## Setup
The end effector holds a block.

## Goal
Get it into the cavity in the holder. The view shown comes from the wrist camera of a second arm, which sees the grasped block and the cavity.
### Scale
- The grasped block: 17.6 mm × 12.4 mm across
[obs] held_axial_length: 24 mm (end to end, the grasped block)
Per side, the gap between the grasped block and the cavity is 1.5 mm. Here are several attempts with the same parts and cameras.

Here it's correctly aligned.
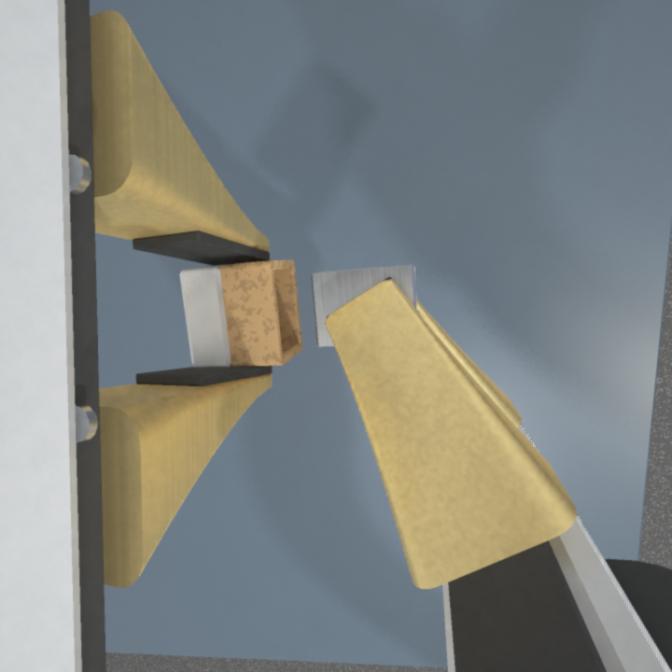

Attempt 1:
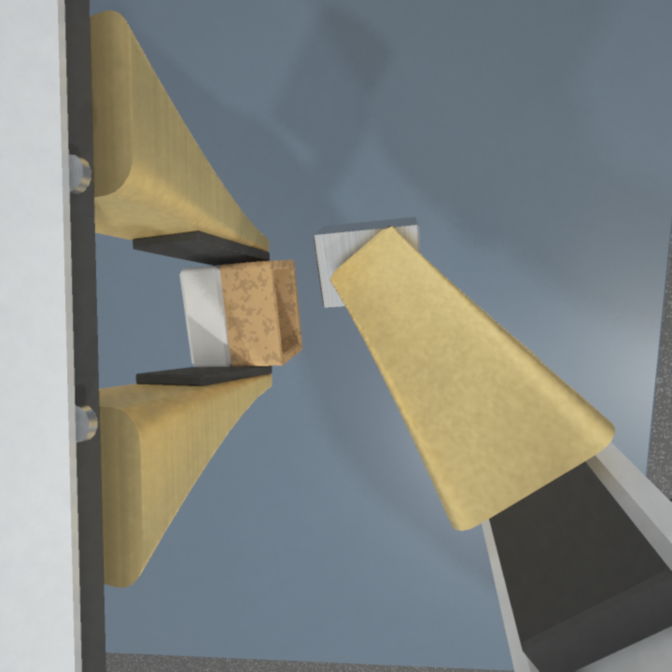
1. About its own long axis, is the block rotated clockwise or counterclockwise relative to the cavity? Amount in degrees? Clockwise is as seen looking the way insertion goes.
13° counterclockwise
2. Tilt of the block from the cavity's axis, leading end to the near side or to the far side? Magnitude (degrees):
1° to the near side

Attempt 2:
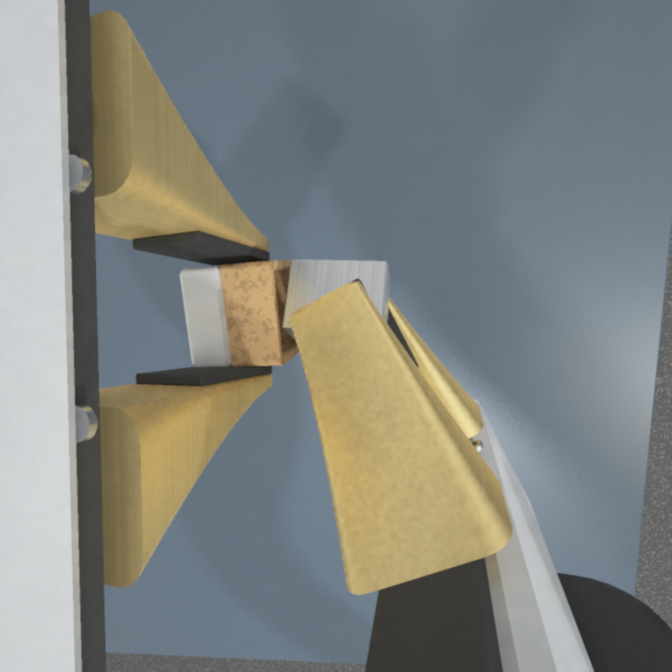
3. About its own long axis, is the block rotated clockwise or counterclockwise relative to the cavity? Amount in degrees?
26° clockwise
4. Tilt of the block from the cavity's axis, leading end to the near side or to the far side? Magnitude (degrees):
0°

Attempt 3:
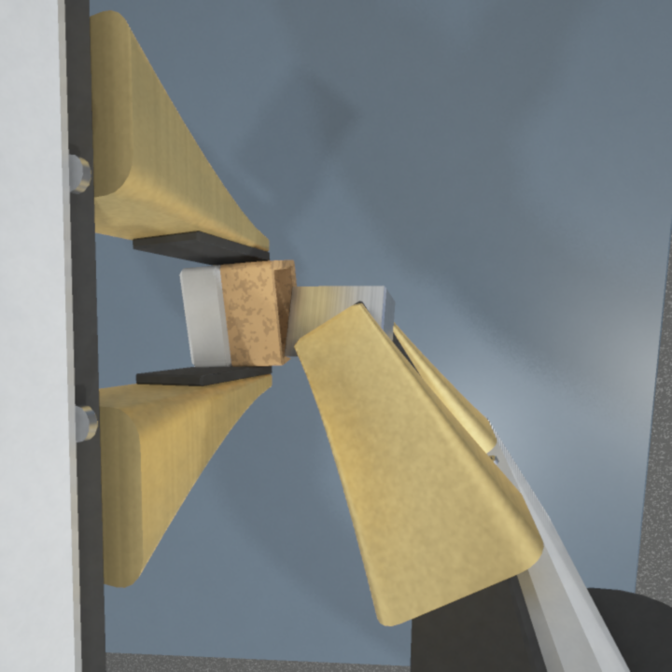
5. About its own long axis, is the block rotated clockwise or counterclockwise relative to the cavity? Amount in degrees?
22° clockwise
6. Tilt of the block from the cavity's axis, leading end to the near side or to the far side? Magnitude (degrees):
7° to the far side

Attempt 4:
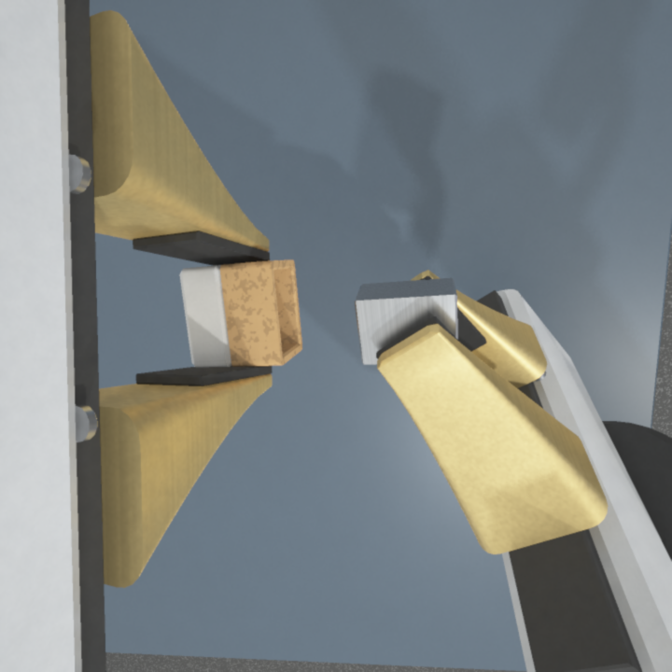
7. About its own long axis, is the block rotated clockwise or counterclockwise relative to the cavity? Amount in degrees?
15° counterclockwise
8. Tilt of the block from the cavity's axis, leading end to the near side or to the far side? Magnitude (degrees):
1° to the far side

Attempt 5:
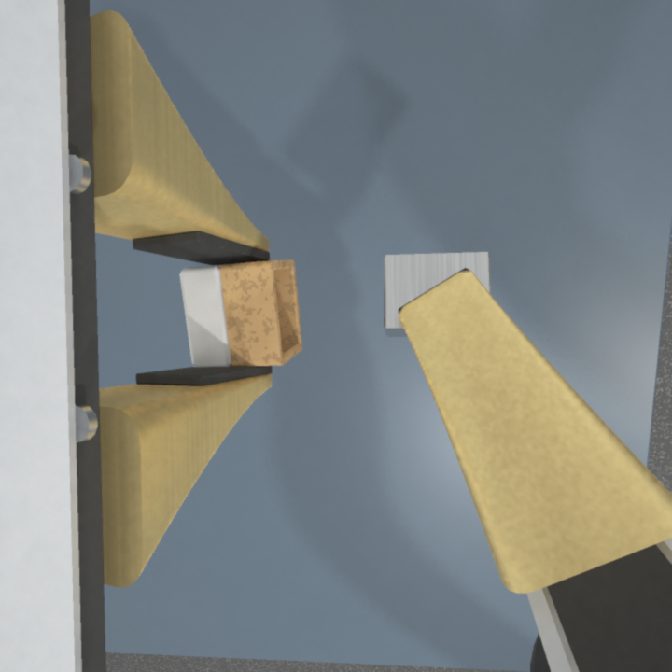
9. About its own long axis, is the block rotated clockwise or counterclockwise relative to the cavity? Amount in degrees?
20° clockwise
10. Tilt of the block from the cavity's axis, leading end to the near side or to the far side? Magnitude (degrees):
2° to the near side
